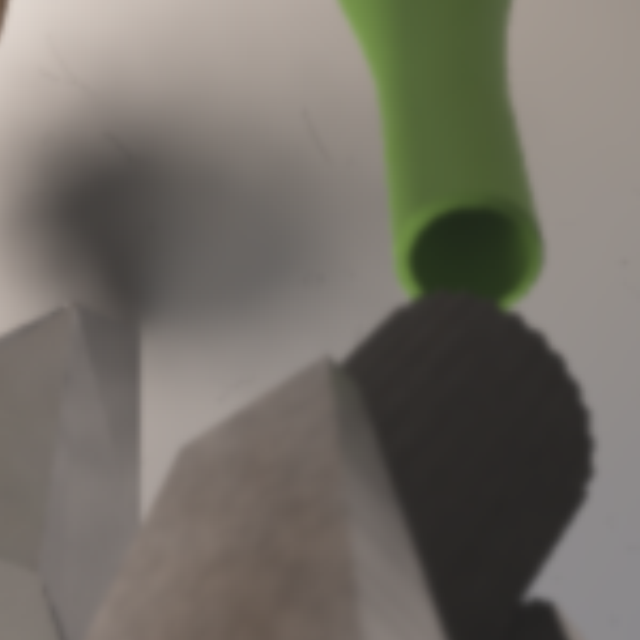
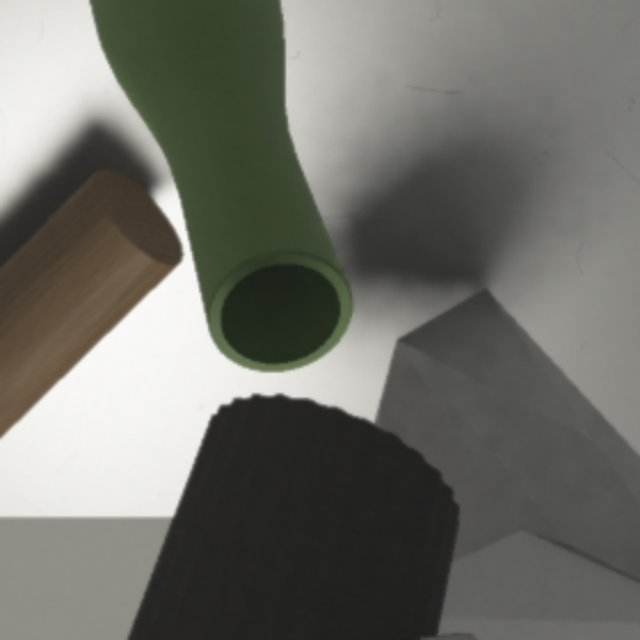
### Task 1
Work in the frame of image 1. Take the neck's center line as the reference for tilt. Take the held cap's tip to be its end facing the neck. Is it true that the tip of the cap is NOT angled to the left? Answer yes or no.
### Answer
yes

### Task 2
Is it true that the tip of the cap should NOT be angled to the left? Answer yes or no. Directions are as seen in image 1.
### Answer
no

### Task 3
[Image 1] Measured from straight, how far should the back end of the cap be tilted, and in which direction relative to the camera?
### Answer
19°, away from the camera

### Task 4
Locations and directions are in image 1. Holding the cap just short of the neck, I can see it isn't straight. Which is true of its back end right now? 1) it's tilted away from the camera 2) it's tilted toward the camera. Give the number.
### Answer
2

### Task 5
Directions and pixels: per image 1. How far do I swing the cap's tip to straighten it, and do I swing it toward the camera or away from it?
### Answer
19°, toward the camera

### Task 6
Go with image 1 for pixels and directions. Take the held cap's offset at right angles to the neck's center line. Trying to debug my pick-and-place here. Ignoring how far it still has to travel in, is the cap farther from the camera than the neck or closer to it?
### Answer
Farther

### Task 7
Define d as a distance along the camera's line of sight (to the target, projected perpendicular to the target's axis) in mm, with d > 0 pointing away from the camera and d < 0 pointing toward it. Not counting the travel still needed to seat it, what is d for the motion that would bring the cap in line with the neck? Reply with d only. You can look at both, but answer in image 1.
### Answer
-1

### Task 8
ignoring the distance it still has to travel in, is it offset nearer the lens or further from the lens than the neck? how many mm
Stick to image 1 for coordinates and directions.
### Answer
further from the lens, 1 mm

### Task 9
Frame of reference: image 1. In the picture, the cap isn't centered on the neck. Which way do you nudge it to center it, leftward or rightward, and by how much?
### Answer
Rightward, 1 mm
